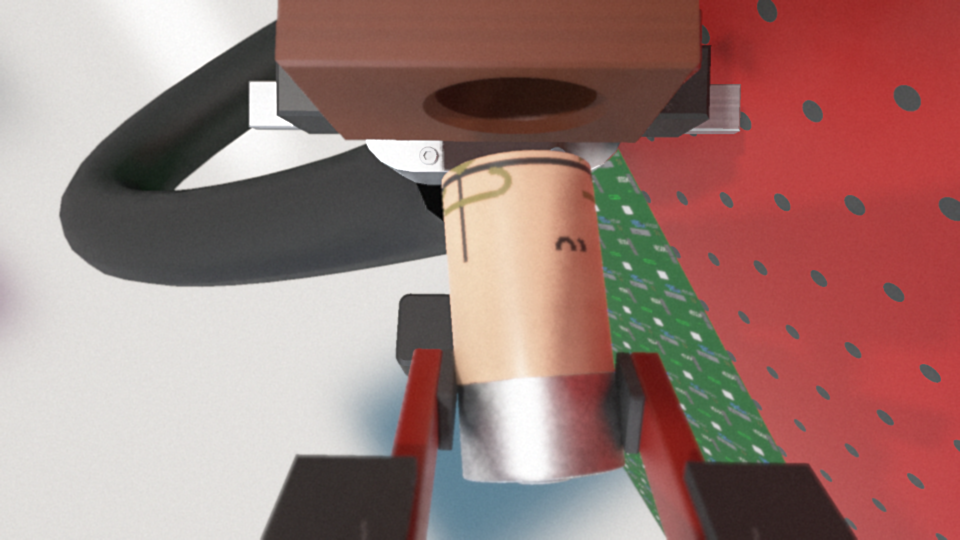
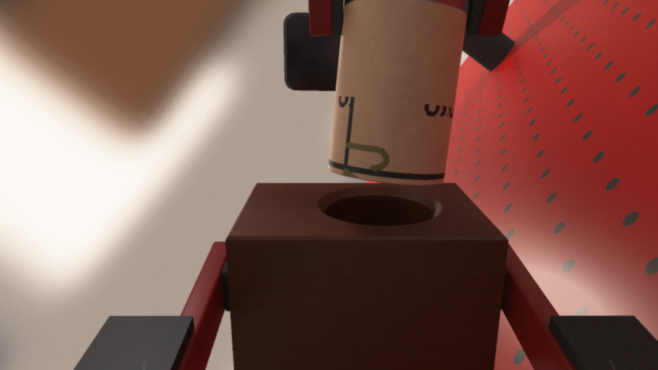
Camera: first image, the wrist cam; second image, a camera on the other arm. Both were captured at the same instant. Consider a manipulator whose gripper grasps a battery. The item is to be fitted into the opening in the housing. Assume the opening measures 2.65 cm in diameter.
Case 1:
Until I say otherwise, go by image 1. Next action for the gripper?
Tilt the battery's back end 6 degrees to the left and 6 degrees further from the camera, pivoting on its tip. Shift the battery 7.9 mm nearer to the camera. Then guide it straight in.
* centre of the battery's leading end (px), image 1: (515, 175)
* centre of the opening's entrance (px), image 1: (515, 109)
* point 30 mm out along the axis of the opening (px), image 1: (513, 291)
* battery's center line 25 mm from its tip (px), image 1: (529, 317)
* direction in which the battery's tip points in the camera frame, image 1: [-0.08, -0.98, 0.19]
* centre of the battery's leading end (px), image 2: (385, 175)
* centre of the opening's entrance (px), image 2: (378, 203)
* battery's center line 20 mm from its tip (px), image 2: (395, 85)
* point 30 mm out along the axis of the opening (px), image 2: (382, 79)
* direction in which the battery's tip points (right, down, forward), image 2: [-0.10, 0.98, 0.16]
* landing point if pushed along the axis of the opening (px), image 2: (383, 214)
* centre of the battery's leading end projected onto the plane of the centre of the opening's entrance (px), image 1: (516, 122)
